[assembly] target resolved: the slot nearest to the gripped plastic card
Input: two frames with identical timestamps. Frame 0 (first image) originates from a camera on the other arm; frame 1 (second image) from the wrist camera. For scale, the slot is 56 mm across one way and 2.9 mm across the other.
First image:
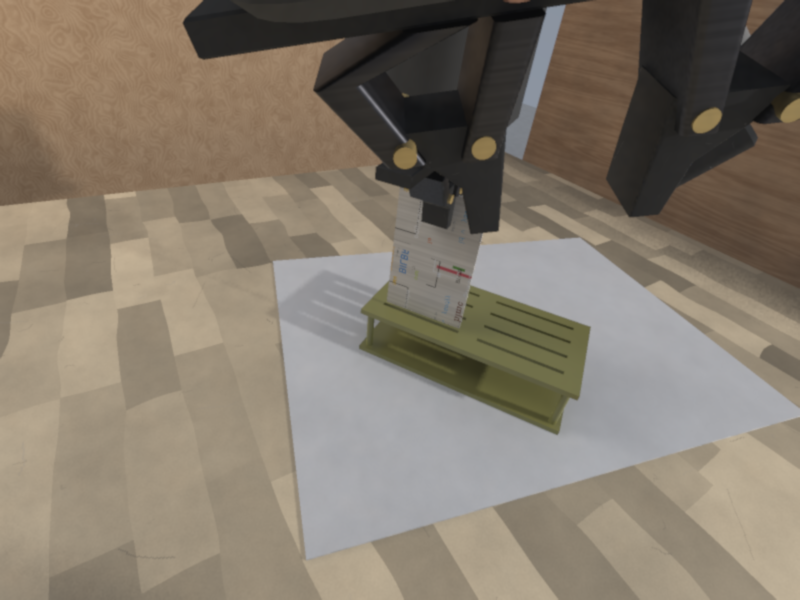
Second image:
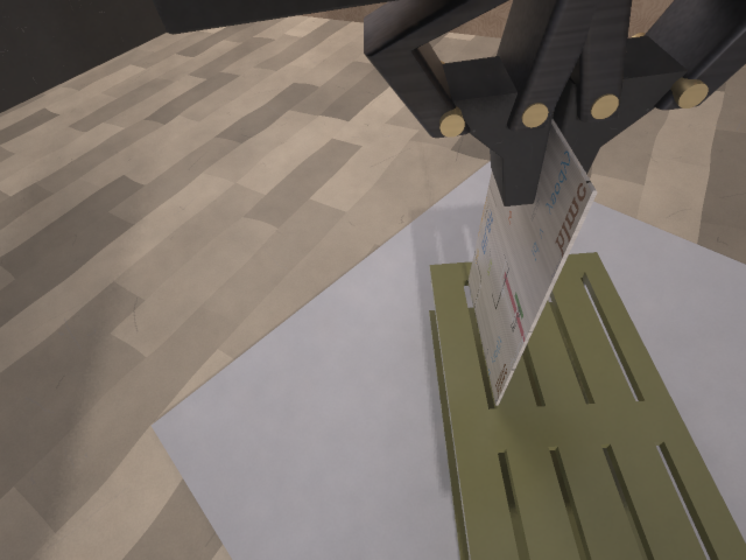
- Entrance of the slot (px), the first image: (419, 317)
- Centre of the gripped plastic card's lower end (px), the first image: (422, 314)
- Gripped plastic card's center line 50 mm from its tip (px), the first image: (433, 248)
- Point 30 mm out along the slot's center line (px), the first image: (425, 281)
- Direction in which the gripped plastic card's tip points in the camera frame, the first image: [-0.11, 0.82, 0.56]
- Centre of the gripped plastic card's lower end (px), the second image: (481, 335)
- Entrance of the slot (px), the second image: (477, 337)
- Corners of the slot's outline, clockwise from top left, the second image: (462, 280), (469, 280), (497, 408), (488, 409)
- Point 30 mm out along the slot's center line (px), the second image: (487, 287)
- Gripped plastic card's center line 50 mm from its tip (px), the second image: (510, 237)
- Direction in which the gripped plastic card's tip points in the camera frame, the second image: [0.04, 0.65, 0.76]
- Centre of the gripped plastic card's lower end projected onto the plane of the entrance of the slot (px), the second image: (480, 338)
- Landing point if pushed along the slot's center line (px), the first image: (421, 317)
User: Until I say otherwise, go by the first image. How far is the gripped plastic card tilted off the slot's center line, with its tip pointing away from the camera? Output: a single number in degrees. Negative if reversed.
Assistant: -4
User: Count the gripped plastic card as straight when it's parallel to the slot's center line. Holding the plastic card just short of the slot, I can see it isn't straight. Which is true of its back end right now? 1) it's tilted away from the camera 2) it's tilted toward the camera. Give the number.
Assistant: 1
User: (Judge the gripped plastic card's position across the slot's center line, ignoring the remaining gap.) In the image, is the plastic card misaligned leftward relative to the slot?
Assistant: No
